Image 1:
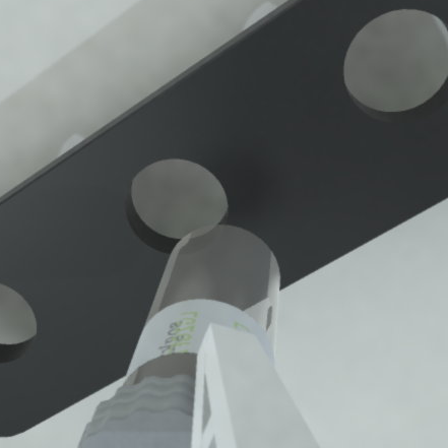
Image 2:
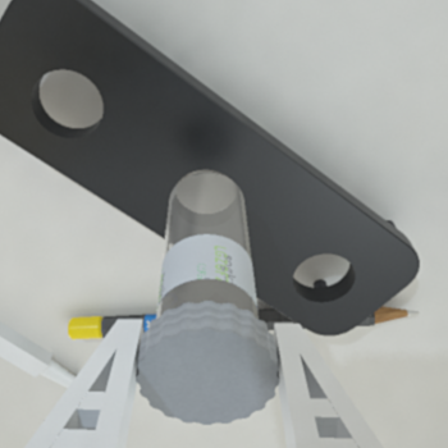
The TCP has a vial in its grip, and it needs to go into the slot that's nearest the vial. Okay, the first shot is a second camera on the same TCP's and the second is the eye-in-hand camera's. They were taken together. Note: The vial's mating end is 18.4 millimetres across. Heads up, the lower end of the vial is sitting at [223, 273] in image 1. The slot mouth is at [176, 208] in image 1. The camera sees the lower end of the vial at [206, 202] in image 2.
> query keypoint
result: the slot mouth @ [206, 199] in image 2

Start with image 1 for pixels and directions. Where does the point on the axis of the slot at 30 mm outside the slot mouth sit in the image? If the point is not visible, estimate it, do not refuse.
[155, 283]
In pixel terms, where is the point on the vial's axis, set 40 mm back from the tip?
[190, 429]
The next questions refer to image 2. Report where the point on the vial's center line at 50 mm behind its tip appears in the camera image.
[207, 371]
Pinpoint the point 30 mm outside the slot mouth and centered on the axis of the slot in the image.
[204, 263]
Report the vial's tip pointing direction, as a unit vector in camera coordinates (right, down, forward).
[0.02, -0.51, 0.86]
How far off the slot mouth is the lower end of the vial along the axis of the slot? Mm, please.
19 mm
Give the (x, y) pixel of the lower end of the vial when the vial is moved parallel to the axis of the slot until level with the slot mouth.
[207, 167]
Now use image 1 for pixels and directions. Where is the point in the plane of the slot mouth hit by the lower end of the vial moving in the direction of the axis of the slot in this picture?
[228, 227]
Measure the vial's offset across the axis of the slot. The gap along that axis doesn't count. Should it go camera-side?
Yes.
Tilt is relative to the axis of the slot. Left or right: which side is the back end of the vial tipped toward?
Left
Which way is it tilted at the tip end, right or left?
right
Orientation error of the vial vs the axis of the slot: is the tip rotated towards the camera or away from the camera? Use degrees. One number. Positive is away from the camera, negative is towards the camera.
-0.6
